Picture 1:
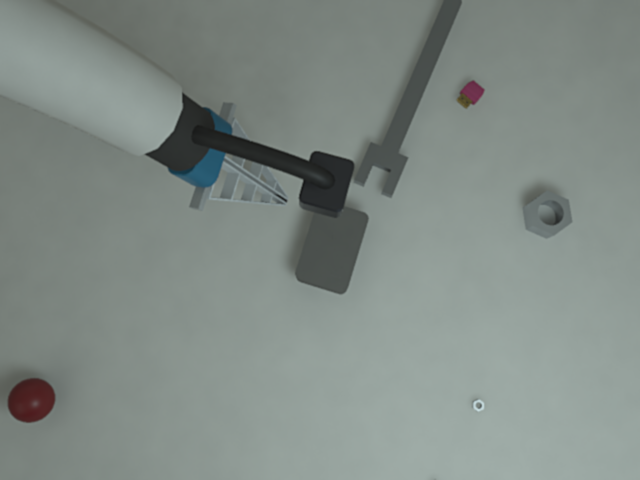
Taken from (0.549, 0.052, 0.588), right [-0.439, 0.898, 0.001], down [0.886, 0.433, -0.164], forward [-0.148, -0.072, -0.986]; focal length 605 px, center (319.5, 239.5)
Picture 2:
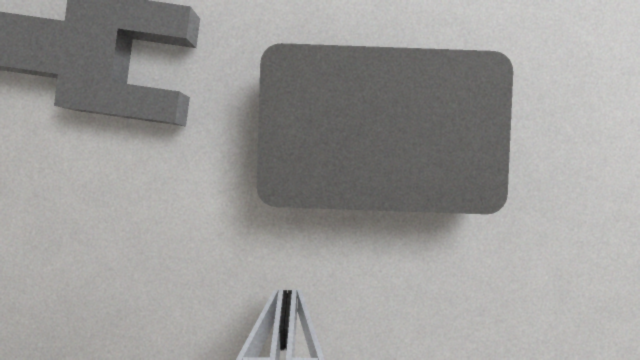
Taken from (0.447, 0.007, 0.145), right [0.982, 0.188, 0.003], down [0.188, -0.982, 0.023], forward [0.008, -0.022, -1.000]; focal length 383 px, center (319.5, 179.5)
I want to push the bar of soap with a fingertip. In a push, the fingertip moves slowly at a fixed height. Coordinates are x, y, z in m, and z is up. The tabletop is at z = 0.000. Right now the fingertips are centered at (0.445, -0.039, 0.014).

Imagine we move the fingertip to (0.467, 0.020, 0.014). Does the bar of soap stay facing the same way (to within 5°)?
Yes.

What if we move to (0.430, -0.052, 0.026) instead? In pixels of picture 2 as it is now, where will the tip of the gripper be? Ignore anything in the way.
(230, 346)

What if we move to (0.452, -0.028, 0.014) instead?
(315, 274)

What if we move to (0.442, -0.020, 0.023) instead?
(288, 249)
